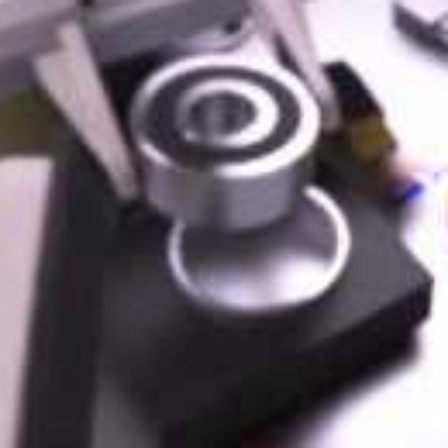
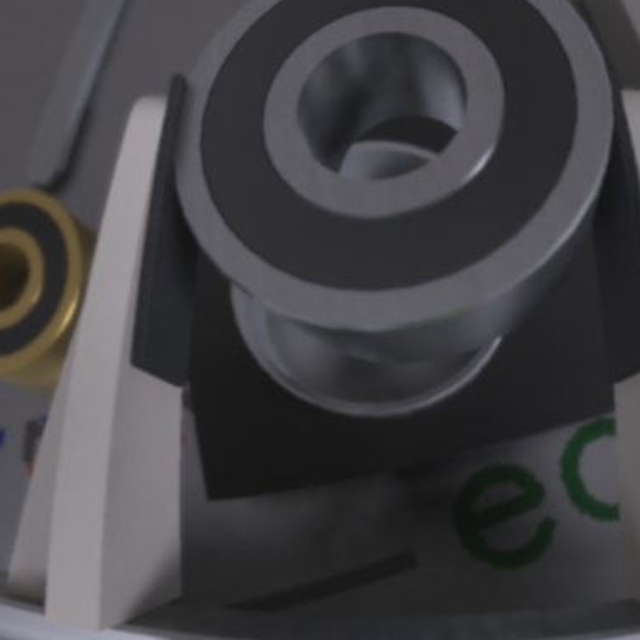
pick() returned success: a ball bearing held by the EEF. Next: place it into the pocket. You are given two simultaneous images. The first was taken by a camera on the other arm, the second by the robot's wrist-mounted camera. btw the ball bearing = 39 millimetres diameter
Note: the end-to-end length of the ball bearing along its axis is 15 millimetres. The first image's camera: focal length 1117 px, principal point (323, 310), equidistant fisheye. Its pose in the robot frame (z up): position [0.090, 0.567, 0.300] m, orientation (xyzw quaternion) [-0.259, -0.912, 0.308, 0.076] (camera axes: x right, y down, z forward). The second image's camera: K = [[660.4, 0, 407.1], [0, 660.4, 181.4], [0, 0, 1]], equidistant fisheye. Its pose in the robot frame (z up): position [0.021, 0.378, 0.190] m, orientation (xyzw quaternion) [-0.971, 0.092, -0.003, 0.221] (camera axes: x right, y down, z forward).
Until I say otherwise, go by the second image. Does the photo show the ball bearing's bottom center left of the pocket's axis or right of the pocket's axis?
right
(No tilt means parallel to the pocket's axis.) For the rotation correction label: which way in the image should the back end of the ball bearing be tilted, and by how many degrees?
Right, 7°
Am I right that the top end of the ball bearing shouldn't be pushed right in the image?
No
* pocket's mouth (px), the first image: (258, 241)
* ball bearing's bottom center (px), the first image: (223, 164)
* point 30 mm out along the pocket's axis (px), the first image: (249, 151)
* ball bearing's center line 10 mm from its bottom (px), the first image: (224, 129)
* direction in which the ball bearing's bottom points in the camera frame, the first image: [-0.09, 0.64, 0.77]
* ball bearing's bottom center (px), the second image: (407, 176)
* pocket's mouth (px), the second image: (371, 268)
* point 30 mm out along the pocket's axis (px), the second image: (346, 178)
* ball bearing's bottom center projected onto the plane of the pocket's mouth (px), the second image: (414, 264)
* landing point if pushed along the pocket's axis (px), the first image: (234, 250)
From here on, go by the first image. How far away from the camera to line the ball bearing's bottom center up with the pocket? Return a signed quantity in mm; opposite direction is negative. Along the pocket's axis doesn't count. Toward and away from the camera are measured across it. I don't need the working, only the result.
2.0
